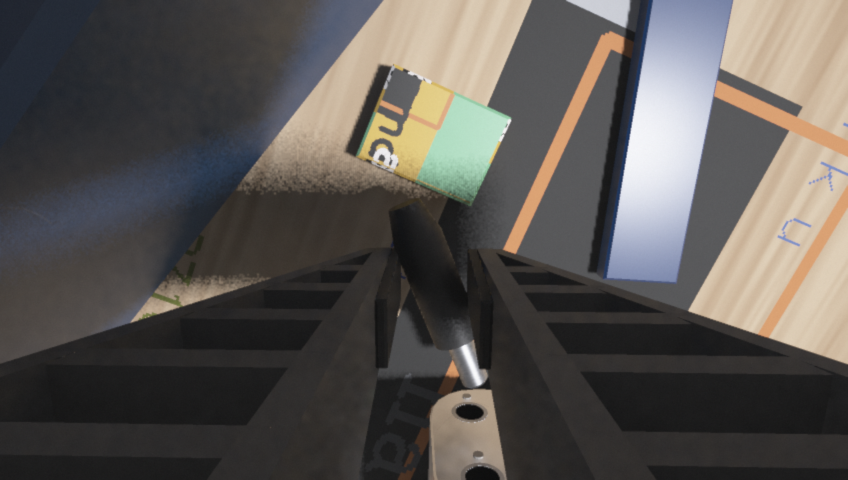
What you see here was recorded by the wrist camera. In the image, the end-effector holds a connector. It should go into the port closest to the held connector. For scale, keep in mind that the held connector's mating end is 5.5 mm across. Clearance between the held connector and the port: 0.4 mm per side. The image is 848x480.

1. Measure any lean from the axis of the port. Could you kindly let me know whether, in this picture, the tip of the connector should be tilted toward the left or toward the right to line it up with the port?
The tip should be tilted toward the left.
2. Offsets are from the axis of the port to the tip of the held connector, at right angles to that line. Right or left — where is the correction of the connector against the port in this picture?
Left
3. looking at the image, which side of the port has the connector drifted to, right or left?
right
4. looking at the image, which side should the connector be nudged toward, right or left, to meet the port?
left
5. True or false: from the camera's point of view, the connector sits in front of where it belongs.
True
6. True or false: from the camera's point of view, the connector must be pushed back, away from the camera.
True
